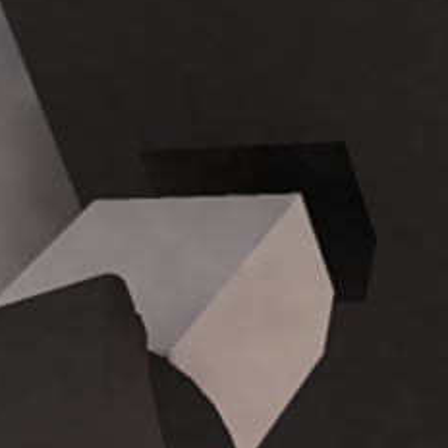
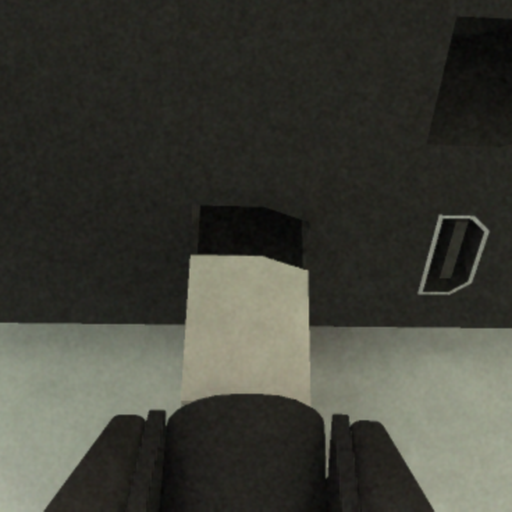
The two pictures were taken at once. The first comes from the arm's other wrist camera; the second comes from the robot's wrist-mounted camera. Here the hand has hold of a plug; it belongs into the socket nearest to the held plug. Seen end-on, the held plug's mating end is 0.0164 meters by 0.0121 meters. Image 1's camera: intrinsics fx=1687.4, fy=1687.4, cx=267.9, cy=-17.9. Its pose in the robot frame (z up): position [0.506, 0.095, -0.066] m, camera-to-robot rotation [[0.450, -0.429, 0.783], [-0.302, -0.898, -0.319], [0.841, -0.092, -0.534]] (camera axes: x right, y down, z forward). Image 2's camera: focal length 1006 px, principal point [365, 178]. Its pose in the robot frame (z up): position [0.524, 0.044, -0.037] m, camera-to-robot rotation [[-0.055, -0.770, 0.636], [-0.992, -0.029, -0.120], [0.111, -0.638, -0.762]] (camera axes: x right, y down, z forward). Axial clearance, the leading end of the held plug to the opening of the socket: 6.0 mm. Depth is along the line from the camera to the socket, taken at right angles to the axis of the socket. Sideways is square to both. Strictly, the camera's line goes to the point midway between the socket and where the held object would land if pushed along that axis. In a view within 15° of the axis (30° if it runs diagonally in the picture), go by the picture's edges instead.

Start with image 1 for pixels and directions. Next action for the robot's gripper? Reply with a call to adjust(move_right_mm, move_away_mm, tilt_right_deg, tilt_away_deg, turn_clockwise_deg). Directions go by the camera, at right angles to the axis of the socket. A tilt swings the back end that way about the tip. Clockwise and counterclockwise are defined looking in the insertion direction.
adjust(0.0, 0.0, 0, 0, 0)
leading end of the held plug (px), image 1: [223, 273]
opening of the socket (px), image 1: [265, 225]
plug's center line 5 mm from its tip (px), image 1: [187, 317]
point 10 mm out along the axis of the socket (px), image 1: [195, 309]
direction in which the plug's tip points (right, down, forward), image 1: [0.45, -0.43, 0.78]
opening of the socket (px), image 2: [250, 252]
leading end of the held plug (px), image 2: [248, 297]
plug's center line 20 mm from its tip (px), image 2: [244, 473]
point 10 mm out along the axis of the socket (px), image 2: [248, 329]
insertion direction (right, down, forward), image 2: [-0.05, -0.77, 0.64]
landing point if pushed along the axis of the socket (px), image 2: [249, 252]
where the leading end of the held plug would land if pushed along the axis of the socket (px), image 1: [264, 224]
